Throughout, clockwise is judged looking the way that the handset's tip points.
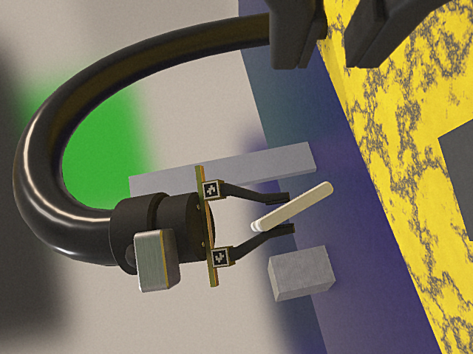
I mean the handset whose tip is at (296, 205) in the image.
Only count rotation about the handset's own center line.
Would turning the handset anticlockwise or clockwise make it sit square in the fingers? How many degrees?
22 degrees anticlockwise
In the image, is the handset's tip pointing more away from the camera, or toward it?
toward
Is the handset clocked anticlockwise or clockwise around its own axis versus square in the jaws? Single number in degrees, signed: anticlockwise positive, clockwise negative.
-22
